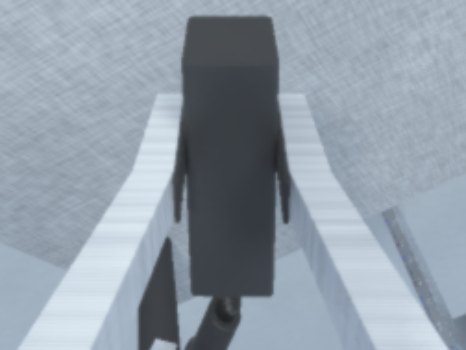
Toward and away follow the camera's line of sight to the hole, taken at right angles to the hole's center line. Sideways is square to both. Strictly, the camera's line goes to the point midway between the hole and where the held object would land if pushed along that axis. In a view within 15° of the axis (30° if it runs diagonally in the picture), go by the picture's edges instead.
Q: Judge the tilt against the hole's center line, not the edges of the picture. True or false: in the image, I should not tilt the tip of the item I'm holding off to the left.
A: False
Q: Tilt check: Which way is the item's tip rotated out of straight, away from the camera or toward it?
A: The tip is rotated 8° away from the camera.
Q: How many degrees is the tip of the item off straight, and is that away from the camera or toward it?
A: 8°, away from the camera
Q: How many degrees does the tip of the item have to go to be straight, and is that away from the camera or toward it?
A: 8°, toward the camera
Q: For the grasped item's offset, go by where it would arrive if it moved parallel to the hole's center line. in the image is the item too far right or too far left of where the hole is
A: too far right
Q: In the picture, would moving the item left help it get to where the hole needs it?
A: Yes
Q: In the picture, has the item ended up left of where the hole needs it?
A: No
